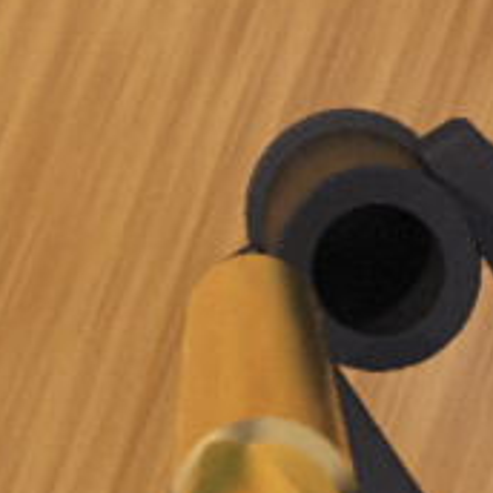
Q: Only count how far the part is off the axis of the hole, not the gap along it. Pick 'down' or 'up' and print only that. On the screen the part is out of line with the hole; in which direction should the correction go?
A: up
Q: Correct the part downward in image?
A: No
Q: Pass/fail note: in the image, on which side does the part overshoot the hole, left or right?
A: Left
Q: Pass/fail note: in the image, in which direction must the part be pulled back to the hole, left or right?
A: Right
